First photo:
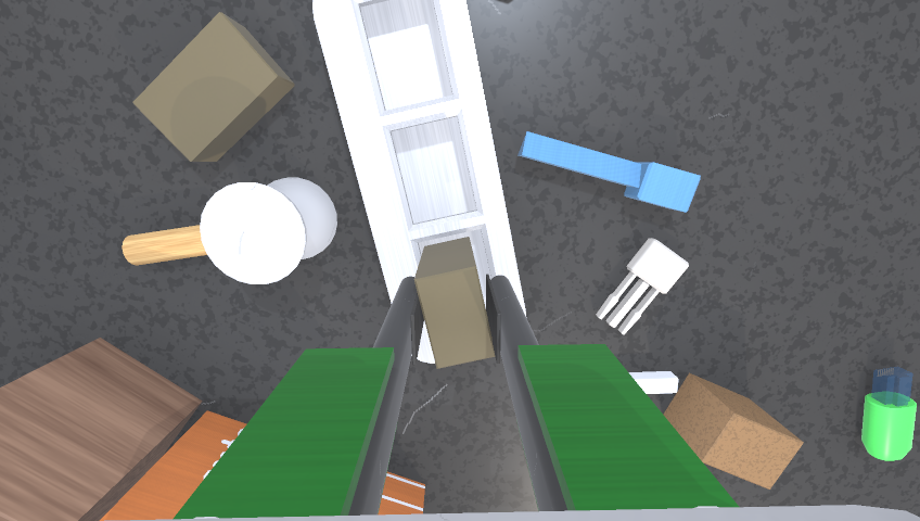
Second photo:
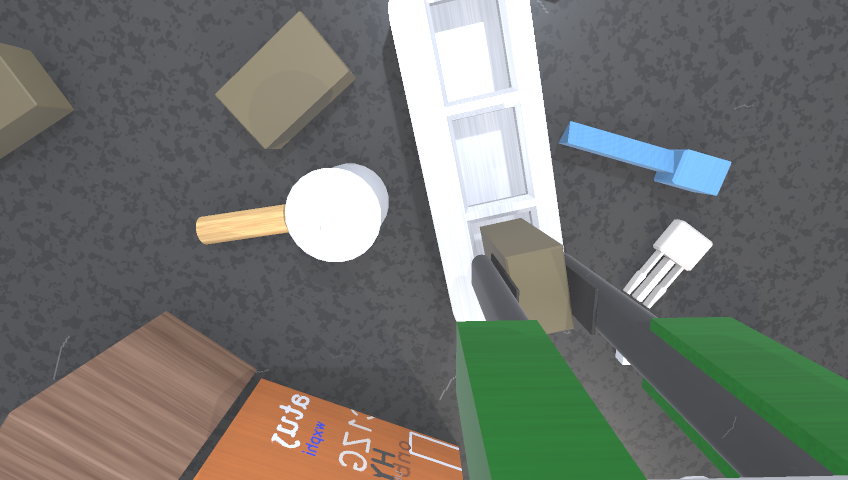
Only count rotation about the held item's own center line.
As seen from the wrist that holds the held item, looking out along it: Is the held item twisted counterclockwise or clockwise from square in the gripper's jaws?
Counterclockwise

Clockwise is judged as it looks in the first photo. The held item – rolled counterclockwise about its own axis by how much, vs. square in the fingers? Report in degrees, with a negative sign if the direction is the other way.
12

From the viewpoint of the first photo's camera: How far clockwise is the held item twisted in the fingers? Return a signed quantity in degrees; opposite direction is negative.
-12

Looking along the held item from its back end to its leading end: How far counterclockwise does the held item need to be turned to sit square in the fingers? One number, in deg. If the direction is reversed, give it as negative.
-12
